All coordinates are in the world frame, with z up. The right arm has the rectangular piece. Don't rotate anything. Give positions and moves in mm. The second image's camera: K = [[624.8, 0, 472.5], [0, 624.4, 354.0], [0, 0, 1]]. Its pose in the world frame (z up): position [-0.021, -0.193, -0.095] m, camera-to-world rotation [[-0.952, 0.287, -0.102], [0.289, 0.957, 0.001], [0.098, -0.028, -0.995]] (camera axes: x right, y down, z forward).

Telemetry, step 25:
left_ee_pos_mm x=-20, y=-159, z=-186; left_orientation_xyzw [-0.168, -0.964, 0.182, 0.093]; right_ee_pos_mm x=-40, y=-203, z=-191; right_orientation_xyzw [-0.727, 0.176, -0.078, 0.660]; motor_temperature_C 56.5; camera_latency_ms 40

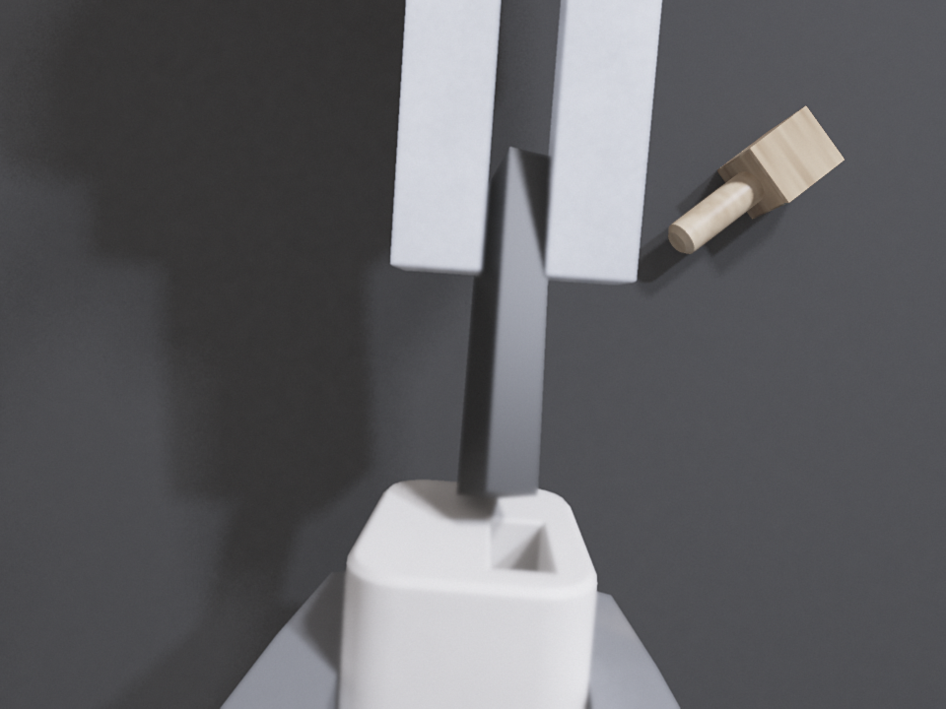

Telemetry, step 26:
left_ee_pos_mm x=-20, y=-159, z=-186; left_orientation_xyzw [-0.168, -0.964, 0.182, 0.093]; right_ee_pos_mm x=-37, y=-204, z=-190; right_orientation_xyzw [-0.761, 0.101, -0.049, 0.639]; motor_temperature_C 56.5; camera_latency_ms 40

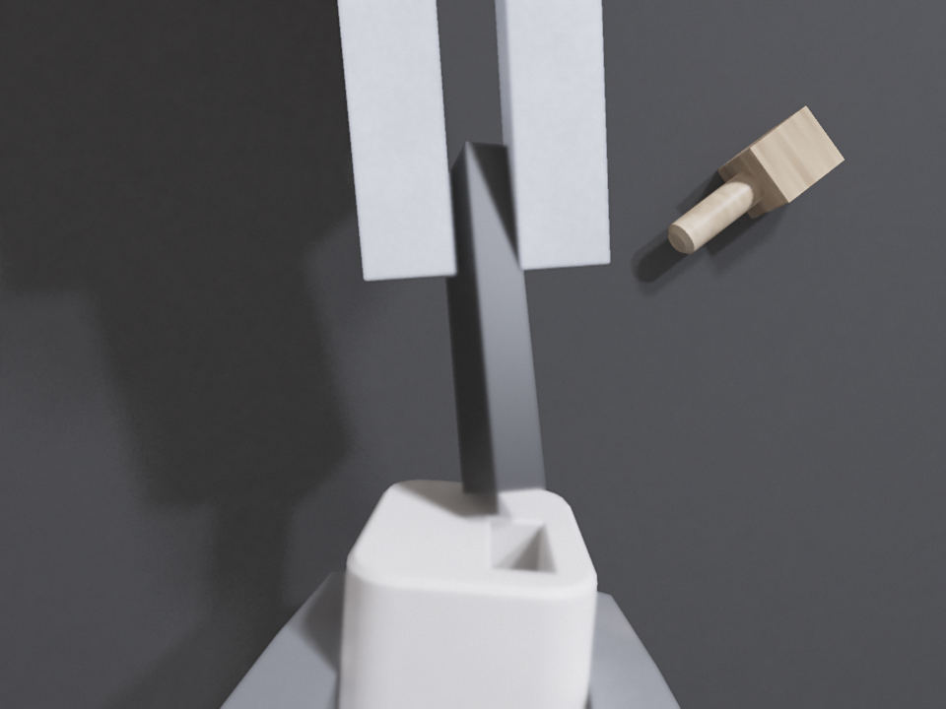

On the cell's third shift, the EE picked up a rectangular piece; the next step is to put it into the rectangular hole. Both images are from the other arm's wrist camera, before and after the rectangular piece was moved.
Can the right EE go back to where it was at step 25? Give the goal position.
x=-40, y=-203, z=-191
